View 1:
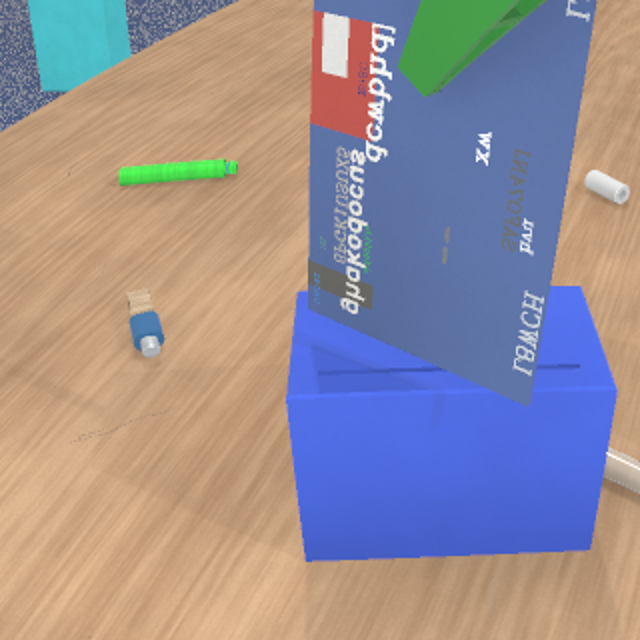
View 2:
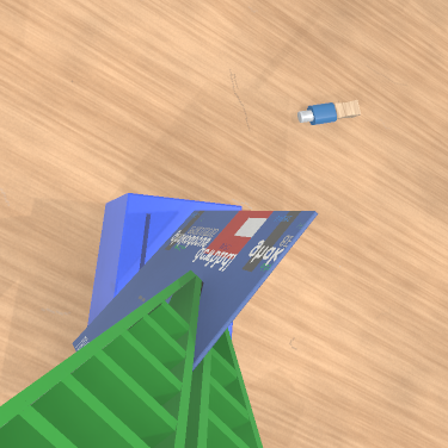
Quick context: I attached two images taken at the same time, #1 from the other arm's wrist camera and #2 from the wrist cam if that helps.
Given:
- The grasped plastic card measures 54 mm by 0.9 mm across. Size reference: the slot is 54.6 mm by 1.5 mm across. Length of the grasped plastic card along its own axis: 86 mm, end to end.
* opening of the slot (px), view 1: x=450, y=368
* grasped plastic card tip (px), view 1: x=412, y=354
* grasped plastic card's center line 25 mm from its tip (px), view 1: x=421, y=244
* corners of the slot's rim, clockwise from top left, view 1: x=322, y=370, x=575, y=364, x=576, y=368, x=321, y=375
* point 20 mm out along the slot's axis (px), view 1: x=452, y=285
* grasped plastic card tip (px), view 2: x=137, y=273
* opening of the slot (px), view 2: x=137, y=298
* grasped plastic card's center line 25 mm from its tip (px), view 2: x=155, y=282
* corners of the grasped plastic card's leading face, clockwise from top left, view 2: x=191, y=213, x=193, y=215, x=77, y=341, x=75, y=339
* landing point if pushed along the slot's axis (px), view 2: x=134, y=273
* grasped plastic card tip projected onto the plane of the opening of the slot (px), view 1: x=412, y=376
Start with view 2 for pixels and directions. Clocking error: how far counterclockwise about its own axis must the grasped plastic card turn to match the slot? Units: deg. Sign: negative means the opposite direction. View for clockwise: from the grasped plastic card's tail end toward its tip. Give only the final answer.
+37
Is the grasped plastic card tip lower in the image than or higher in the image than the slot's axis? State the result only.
higher
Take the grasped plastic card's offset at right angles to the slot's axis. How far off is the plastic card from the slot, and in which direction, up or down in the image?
8.0 mm up
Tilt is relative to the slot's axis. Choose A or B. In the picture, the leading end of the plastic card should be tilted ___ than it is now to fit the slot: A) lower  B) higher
A
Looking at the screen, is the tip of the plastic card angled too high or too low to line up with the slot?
Too high
